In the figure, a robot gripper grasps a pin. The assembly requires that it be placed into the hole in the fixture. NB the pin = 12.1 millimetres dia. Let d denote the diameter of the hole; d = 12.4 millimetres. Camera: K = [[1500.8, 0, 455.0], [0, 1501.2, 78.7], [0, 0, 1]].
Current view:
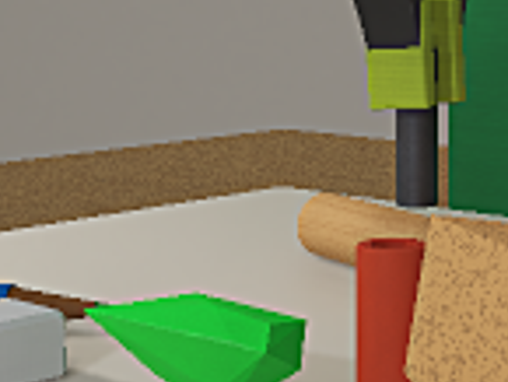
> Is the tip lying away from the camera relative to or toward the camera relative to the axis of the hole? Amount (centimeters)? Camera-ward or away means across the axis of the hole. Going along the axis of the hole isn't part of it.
Hard to tell from this view: somewhere between 0.80 cm toward and 1.40 cm away. I'd look again from closer, or from another side.
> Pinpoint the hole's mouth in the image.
[393, 244]
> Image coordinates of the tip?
[416, 204]
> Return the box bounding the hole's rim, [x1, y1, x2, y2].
[371, 239, 414, 248]
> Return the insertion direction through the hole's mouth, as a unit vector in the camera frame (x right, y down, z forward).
[-0.01, 1.00, 0.08]
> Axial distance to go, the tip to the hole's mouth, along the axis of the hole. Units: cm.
1.04 cm
